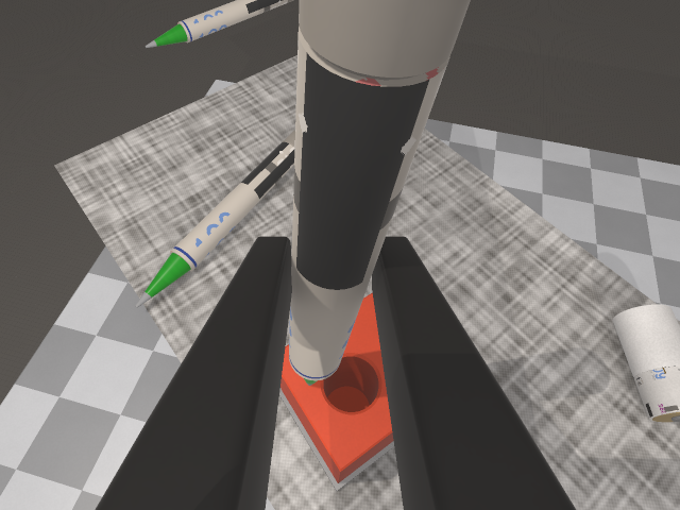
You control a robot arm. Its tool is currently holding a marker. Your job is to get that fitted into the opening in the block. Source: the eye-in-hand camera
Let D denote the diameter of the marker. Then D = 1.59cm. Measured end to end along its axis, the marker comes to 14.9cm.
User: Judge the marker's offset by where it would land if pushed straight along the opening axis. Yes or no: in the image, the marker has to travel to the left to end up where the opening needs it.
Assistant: No
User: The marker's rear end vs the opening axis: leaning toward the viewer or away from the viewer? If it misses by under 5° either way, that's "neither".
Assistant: neither
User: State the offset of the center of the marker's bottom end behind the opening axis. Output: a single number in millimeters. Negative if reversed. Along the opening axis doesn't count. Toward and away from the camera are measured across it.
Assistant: -0.5
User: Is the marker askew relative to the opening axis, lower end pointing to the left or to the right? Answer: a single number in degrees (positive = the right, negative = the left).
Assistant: -5
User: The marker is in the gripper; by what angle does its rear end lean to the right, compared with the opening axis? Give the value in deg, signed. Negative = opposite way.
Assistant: 5
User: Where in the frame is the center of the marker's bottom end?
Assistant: [309, 383]
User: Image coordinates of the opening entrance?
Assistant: [351, 382]
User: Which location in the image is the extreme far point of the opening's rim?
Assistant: [350, 355]
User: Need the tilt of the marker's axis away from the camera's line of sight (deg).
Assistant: 15
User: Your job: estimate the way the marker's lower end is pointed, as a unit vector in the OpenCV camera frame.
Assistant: [-0.11, 0.52, 0.85]
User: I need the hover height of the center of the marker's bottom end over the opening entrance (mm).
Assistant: 0.2
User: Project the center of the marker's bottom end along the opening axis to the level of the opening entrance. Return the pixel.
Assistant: [309, 383]
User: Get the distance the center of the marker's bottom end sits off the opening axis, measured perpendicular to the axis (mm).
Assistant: 15.3
